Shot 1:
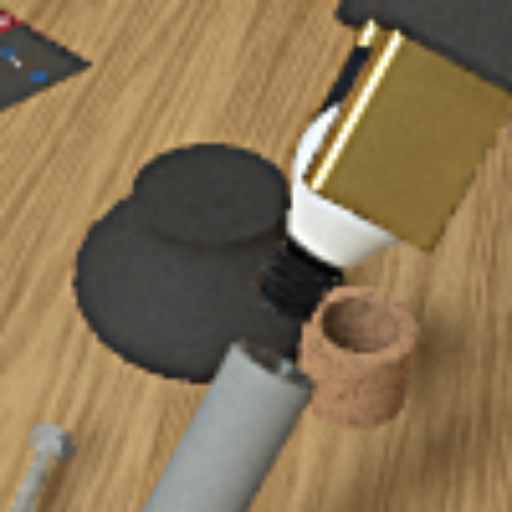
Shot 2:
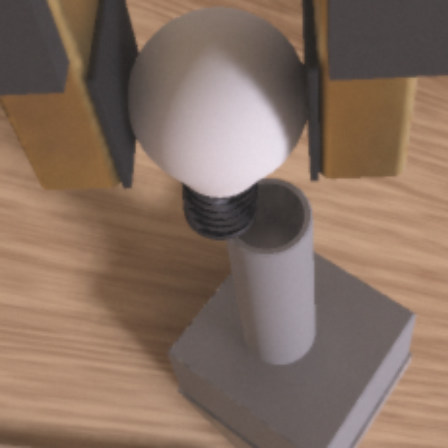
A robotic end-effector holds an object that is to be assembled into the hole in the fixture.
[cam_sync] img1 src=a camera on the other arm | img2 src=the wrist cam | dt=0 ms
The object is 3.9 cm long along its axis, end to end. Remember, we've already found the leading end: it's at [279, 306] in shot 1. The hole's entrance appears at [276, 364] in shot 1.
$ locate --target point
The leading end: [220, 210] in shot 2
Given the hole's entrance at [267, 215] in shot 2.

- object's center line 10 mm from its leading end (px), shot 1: [312, 257]
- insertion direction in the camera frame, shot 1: [-0.47, 0.87, 0.11]
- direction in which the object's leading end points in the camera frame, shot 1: [-0.54, 0.82, 0.19]
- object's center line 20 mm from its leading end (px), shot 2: [219, 129]
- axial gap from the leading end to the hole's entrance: 7.4 mm
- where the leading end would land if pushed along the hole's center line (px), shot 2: [224, 233]
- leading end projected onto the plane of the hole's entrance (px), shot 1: [258, 344]
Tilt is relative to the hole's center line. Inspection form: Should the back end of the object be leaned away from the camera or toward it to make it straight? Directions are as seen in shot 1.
The back end should be leaned 4° away from the camera.
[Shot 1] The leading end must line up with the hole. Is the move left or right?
right
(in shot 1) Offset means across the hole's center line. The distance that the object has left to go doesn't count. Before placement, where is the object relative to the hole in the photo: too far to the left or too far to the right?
It's too far to the left.
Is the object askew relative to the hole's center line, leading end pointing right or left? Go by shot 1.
left
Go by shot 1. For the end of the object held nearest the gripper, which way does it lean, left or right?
right
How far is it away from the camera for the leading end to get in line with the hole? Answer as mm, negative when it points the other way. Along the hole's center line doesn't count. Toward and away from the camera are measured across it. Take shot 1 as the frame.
-6.6
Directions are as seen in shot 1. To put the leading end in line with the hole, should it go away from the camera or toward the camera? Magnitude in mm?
toward, 6.6 mm
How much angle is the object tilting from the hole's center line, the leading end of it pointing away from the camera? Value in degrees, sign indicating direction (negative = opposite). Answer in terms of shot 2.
-4
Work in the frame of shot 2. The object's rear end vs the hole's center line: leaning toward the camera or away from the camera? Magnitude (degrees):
away, 4°
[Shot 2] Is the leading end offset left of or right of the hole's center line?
left
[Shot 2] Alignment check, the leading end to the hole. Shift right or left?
right
